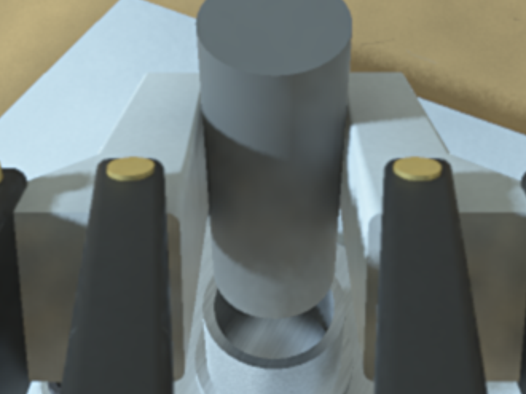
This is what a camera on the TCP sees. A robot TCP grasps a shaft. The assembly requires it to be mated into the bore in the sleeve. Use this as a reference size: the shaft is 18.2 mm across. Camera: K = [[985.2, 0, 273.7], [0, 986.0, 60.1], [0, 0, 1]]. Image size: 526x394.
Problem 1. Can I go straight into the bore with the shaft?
Yes. It's lined up and straight, so slide it straight in.
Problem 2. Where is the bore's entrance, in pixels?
[273, 304]
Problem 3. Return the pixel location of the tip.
[274, 265]
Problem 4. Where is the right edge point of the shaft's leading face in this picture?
[335, 265]
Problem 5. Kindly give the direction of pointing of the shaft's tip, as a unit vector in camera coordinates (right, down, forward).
[0.00, 0.73, 0.68]
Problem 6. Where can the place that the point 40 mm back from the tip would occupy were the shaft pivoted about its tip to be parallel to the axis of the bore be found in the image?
[274, 70]
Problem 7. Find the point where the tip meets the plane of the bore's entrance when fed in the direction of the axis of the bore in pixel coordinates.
[274, 306]
